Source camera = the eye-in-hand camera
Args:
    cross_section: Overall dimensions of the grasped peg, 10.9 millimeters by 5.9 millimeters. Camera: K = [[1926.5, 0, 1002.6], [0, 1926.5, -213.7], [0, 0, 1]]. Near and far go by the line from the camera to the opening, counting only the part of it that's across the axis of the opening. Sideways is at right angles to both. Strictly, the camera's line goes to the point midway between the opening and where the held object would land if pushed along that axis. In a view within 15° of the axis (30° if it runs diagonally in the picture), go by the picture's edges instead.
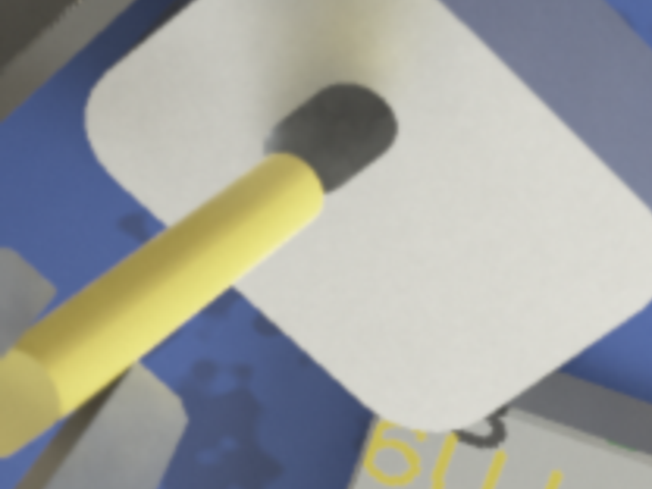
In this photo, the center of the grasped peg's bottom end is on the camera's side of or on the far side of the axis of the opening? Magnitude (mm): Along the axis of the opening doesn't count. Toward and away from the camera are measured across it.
far side, 3.3 mm
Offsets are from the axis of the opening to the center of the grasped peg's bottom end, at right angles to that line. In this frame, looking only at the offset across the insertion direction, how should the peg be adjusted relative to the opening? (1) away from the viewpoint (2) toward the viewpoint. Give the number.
2
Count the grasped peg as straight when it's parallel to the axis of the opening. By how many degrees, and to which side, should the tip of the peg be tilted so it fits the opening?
15° to the left
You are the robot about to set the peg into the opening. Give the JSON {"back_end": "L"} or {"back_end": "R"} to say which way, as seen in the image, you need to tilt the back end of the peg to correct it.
{"back_end": "R"}
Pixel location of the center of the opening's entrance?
(330,139)
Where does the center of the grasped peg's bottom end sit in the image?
(270,201)
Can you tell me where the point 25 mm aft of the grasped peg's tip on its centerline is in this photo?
(17,393)
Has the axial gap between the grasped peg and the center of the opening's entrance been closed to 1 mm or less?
no
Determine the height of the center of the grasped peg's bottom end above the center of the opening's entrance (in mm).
5.6 mm
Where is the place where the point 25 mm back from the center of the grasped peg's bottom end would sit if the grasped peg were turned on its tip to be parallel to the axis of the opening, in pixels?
(119,422)
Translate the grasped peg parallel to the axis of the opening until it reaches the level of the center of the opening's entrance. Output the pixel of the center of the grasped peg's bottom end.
(298,161)
